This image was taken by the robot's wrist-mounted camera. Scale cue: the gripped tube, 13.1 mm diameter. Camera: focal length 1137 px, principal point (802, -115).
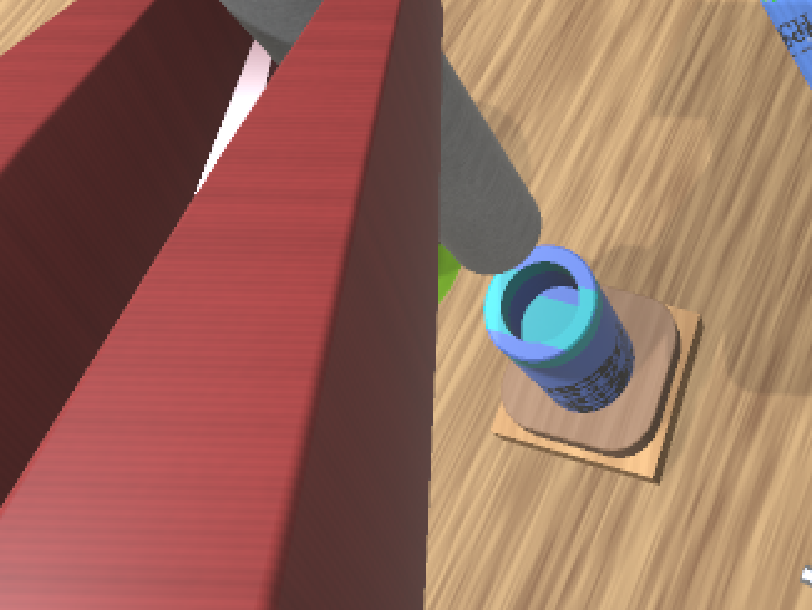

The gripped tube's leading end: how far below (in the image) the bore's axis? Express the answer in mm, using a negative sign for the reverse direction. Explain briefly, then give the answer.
Bottom at (495, 228), bore at (540, 301)
Gap along the axis ≈ 37.3 mm
Pushed straight in, it lands at (545, 295)
Its miss has a component of 6.4 px toward the top of the picture
Scale that way ≈ 6.09 px/mm
Offset = 6.4 / 6.09 = 1.1 mm
So: -1.1

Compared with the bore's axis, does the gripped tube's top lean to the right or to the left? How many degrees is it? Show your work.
Bottom at (495, 228)
20 mm back along its center line: (460, 181)
If it were straight, that would be at (460, 181)
The difference has a component of 0.0 px to the left
At about 7.73 px/mm, that's 0.0 / 7.73 = 0.0 mm
Its top leans asin(0.0 / 20) = 0° that way
So: 0°

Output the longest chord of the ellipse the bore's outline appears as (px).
85 px

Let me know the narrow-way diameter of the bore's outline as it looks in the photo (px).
74 px

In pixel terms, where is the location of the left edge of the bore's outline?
(501, 301)

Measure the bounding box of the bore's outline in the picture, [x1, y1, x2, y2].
[500, 261, 579, 342]

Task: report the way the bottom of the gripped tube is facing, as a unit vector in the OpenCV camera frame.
[0.00, 0.56, 0.83]
